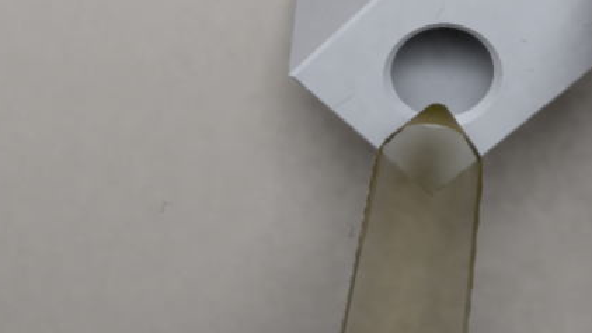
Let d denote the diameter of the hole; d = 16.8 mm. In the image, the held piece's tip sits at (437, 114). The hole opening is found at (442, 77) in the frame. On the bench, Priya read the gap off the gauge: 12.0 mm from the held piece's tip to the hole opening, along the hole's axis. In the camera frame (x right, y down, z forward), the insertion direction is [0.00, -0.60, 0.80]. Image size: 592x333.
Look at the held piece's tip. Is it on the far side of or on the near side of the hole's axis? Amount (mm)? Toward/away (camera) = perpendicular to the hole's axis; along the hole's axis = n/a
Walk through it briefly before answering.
Tip at (437, 114), hole at (442, 77)
Gap along the axis ≈ 12.0 mm
Pushed straight in, it lands at (434, 75)
Its miss has a component of 2.3 px to the near side
Scale that way ≈ 5.39 px/mm
Offset = 2.3 / 5.39 = 0.4 mm
So: Near side, 0.4 mm

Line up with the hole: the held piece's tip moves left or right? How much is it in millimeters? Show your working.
Tip at (437, 114), hole at (442, 77)
Gap along the axis ≈ 12.0 mm
Pushed straight in, it lands at (434, 75)
Its miss has a component of 7.6 px left
Scale that way ≈ 6.17 px/mm
Offset = 7.6 / 6.17 = 1.2 mm
So: Right, 1.2 mm

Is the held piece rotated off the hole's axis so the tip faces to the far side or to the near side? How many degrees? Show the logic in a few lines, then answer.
If it were straight, the held piece would be seen about 32° from end-on
It's seen about 34° from end-on
Its rear end leans 34 - 32 = 2° to the far side, so its tip points to the near side
So: Near side, 2°
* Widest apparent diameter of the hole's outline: 104 px
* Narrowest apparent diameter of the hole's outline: 90 px
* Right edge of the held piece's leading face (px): (450, 114)
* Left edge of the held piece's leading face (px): (424, 114)
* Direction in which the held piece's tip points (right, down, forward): [0.11, -0.63, 0.77]
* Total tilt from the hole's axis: 7°
